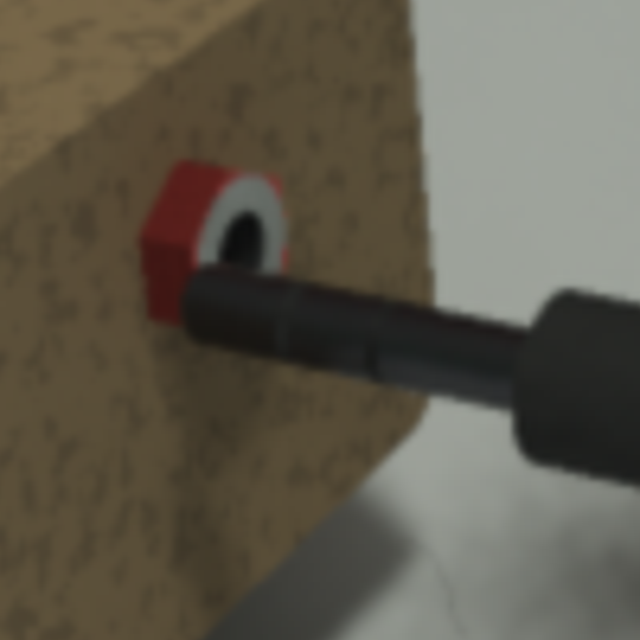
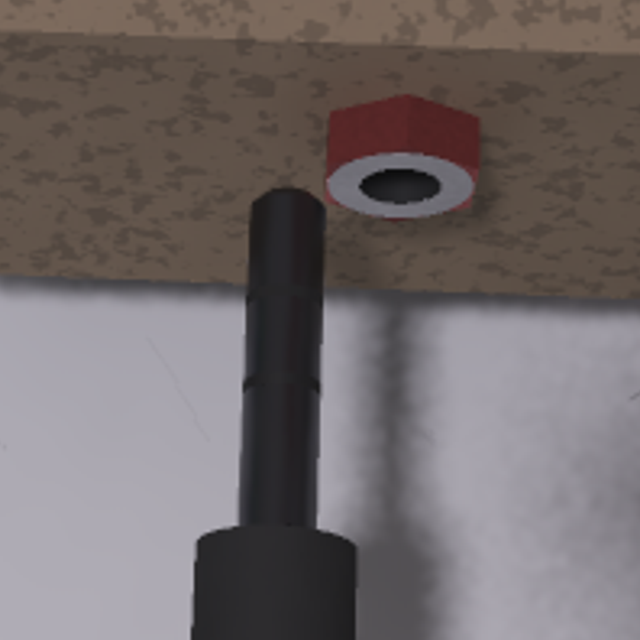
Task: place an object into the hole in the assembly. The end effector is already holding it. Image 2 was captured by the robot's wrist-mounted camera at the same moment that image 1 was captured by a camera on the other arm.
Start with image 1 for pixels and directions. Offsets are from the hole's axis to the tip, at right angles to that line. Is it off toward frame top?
No
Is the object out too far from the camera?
No
